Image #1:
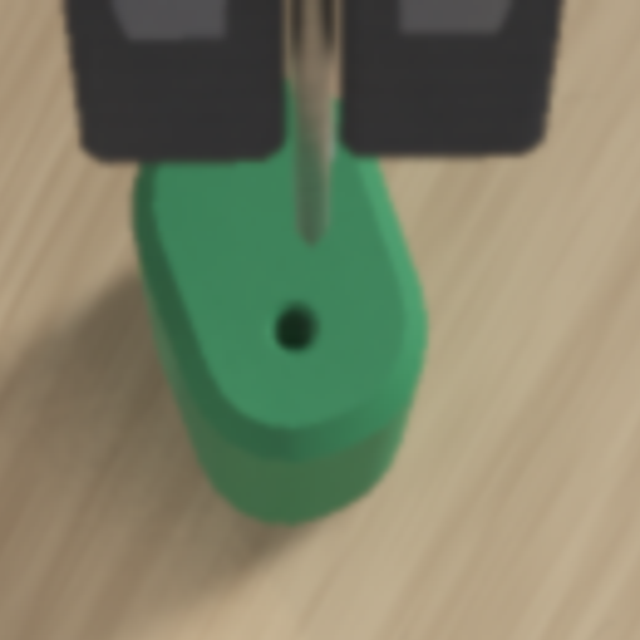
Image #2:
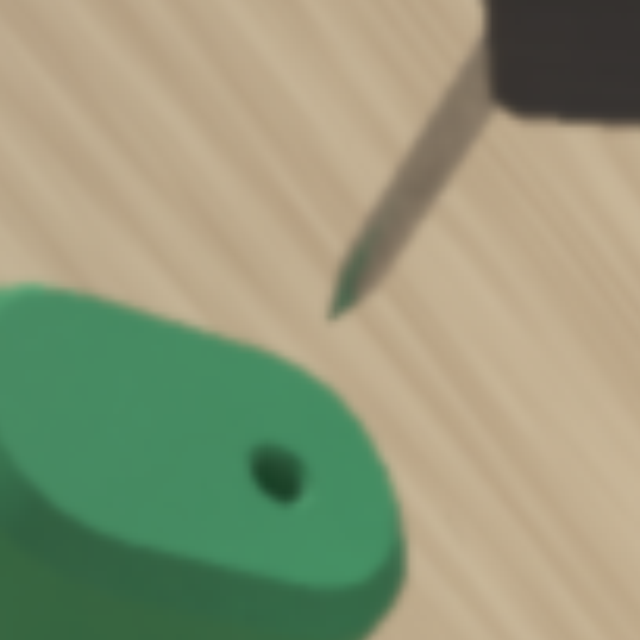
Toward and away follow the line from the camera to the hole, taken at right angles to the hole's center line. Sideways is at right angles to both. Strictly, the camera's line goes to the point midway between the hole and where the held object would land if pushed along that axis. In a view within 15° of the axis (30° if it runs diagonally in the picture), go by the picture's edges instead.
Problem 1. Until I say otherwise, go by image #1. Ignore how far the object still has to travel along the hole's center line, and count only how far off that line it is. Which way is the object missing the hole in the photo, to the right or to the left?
It's missing it to the right.
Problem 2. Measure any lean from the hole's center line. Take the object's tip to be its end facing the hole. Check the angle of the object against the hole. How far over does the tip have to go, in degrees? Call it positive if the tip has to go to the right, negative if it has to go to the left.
-2°
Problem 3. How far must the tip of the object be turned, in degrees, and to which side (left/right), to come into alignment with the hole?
2 degrees, left
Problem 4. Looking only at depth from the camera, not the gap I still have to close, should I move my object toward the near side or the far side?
Toward the near side.
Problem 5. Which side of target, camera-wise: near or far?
Far.
